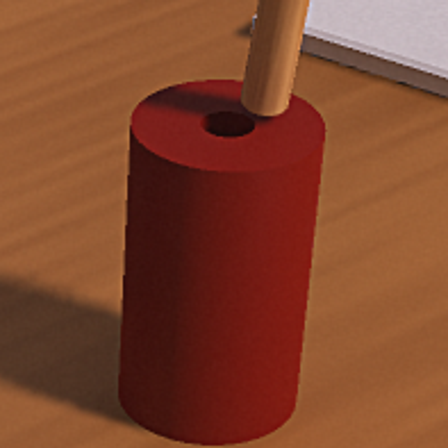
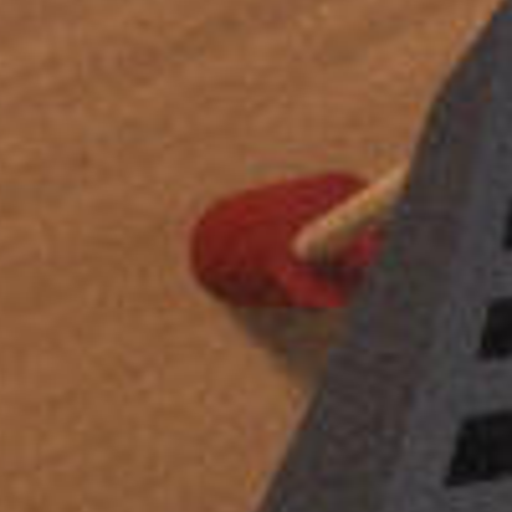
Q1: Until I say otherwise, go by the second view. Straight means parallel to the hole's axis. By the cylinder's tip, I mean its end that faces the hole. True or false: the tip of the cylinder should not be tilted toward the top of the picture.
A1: False
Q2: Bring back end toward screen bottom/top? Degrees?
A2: Toward screen bottom, 12°
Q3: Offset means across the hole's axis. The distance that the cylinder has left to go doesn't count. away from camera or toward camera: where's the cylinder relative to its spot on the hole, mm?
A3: toward camera, 3.4 mm
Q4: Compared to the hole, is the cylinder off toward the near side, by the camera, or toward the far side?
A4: Toward the near side, 3.4 mm.
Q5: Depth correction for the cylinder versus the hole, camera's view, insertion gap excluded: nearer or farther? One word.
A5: farther
